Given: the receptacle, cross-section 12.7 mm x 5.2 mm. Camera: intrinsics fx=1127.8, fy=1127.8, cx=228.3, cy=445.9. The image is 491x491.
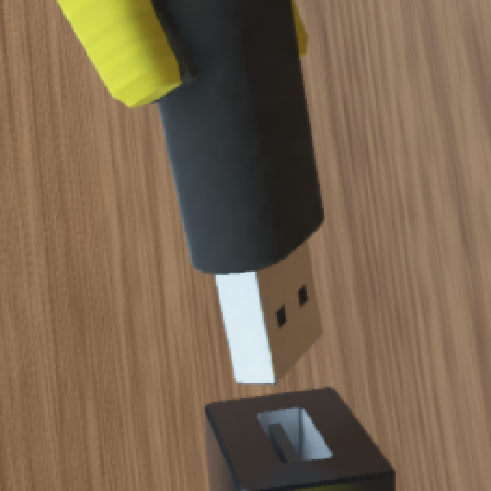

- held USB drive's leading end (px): [281, 359]
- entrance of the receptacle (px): [292, 434]
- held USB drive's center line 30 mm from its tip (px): [225, 50]
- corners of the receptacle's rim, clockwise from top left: [255, 413], [302, 407], [333, 456], [281, 464]
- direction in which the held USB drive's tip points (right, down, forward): [0.19, 0.88, 0.44]
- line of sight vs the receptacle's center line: 65°
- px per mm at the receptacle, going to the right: 9.8
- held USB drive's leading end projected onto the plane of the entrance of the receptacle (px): [284, 427]
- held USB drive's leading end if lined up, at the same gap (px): [289, 365]
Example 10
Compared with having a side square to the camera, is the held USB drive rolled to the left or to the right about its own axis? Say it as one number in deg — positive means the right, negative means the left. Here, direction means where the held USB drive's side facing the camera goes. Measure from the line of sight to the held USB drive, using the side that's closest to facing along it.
-28
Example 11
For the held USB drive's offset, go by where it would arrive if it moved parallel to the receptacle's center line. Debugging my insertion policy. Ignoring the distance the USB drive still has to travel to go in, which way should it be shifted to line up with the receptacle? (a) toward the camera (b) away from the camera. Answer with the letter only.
a
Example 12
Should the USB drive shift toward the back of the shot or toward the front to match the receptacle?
Toward the front
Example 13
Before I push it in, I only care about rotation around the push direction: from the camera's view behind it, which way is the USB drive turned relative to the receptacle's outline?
Clockwise
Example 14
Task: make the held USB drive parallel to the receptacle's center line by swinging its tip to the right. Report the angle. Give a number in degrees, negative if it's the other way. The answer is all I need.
-7
